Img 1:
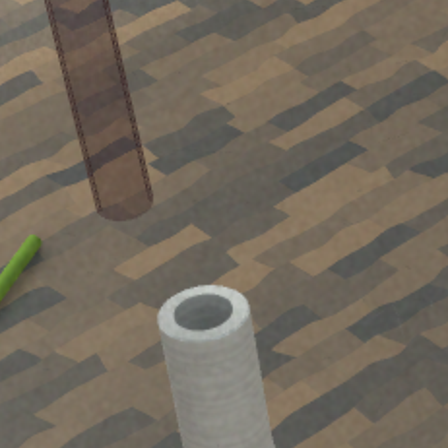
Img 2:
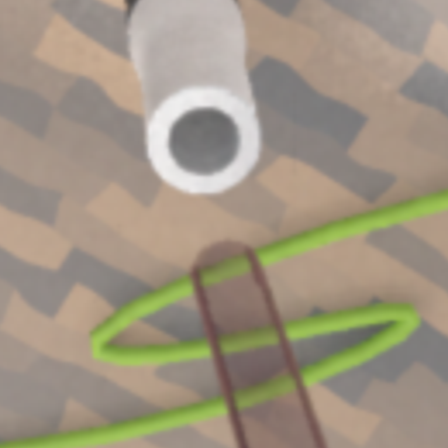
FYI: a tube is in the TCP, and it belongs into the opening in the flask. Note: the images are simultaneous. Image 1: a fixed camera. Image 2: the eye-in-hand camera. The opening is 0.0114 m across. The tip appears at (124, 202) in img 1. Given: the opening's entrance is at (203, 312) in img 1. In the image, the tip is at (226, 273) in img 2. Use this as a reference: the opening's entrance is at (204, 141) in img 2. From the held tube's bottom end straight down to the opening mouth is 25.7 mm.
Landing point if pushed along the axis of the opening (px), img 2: (215, 206)
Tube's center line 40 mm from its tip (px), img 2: (267, 401)
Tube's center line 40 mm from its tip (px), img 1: (82, 24)

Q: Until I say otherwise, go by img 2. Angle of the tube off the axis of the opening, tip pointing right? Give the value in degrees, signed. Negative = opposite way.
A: -3.5

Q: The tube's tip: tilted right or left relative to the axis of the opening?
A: Left
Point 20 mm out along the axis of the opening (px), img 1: (187, 227)
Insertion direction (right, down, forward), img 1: [0.04, 0.76, 0.65]
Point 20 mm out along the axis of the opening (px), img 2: (212, 190)
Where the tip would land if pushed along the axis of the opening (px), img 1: (147, 312)

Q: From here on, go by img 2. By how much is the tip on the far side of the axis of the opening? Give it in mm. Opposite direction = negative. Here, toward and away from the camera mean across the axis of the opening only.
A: +10.8

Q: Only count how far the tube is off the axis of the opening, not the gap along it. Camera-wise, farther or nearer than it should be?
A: Farther
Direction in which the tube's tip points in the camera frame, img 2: [-0.11, -0.48, 0.87]

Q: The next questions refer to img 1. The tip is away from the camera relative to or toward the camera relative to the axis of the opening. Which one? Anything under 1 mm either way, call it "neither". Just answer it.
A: Away

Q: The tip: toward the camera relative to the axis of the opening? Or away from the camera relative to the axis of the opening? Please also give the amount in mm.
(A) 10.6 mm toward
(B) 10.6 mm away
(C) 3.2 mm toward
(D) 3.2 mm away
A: D
